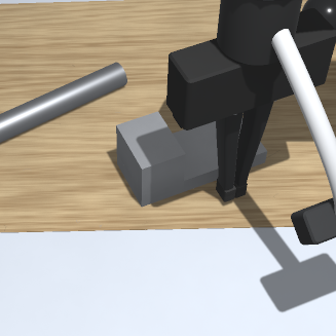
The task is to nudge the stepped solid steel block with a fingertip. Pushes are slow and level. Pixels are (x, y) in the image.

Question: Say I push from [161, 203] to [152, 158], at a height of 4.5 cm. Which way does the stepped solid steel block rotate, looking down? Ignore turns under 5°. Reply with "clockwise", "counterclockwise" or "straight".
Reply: clockwise
